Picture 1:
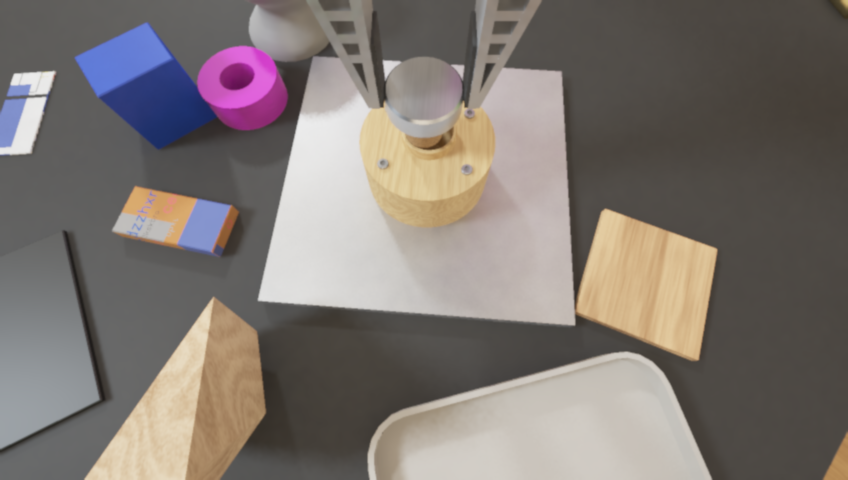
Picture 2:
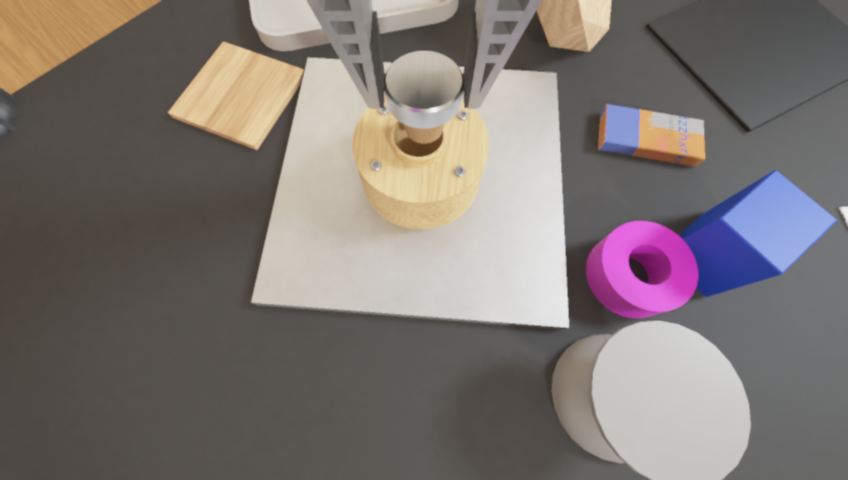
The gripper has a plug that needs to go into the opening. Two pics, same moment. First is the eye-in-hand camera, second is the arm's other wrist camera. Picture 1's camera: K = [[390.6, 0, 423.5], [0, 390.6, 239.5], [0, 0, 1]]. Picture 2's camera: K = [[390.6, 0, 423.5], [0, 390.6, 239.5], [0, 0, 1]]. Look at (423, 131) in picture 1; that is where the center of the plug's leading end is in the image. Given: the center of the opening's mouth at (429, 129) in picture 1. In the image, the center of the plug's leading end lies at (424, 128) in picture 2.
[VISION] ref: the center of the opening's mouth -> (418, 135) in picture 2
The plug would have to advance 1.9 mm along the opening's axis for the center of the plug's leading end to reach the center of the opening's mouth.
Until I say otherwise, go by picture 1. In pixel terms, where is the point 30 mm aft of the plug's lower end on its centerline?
(424, 87)
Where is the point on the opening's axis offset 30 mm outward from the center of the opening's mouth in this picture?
(430, 83)
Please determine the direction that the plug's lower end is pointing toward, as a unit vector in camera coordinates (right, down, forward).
[0.00, 0.30, 0.95]
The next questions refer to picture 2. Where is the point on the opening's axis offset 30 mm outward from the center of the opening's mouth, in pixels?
(417, 90)
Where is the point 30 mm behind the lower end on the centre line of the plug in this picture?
(423, 78)
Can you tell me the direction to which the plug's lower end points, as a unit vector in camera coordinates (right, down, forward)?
[0.00, 0.38, 0.92]
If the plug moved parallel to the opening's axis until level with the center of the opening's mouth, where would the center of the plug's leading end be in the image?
(424, 130)
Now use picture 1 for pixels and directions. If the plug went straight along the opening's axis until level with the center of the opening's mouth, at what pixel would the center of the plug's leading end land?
(423, 133)
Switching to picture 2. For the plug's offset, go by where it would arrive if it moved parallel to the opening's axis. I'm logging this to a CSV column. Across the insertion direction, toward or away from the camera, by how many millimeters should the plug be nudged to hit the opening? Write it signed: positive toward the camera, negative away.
2.7
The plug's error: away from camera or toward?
Away from the camera.
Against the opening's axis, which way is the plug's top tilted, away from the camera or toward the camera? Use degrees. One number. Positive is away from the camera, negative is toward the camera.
+2
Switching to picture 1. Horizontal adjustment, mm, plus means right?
2.5 mm
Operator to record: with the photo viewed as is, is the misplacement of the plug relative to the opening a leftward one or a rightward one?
Leftward
